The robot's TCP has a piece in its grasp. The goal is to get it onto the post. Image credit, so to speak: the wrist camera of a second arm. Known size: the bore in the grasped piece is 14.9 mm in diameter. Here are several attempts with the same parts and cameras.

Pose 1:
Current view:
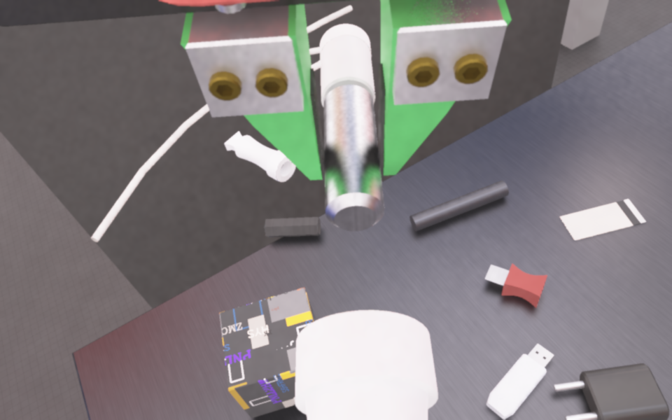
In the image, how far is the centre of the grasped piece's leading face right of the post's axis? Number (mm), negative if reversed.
0.0
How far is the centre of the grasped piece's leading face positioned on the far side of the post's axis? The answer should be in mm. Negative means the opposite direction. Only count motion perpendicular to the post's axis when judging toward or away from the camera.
0.0

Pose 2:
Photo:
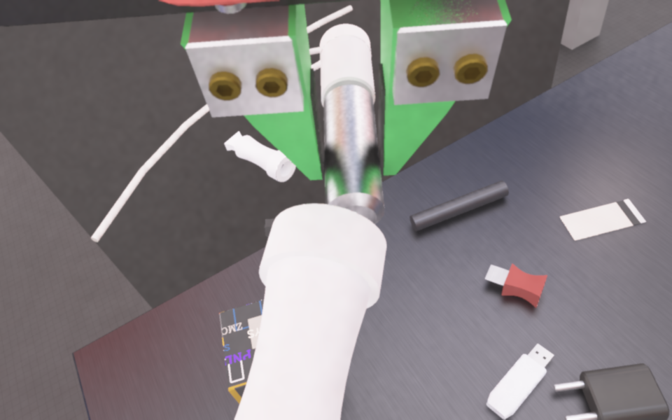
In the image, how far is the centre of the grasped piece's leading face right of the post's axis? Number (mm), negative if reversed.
-6.1
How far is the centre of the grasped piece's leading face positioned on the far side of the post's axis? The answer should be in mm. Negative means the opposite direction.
-0.2
